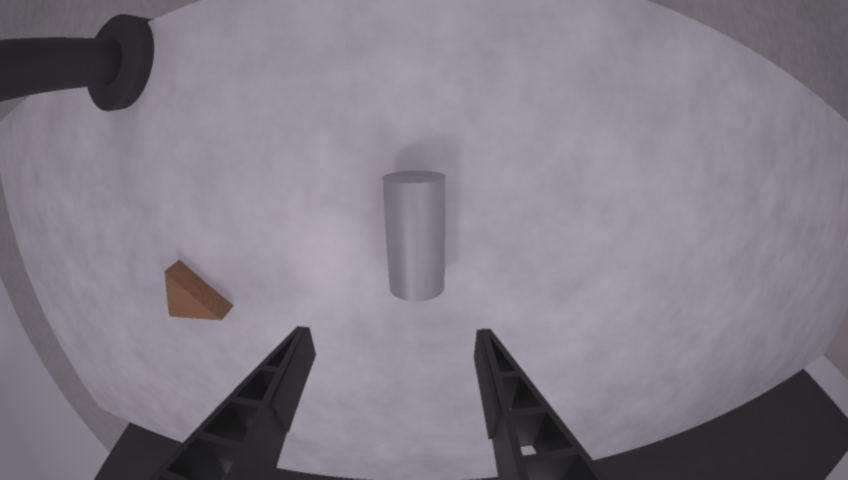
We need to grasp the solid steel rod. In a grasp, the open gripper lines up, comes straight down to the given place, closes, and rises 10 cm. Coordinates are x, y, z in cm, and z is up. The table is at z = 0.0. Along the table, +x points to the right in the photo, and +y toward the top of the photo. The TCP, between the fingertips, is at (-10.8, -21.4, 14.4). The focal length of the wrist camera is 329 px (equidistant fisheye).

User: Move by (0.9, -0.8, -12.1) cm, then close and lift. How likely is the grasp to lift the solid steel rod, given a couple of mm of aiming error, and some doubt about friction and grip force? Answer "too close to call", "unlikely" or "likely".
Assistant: too close to call

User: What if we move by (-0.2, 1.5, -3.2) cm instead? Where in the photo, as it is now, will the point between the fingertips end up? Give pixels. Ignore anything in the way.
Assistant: (391, 263)

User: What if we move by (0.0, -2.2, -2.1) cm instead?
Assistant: (398, 352)

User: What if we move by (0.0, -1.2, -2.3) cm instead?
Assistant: (396, 330)

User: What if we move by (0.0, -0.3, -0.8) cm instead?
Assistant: (394, 336)

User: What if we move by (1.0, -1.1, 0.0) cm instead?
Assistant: (420, 366)

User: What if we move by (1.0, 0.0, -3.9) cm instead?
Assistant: (420, 287)

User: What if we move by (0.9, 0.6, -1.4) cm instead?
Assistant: (417, 308)

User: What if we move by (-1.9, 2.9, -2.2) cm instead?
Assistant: (340, 241)
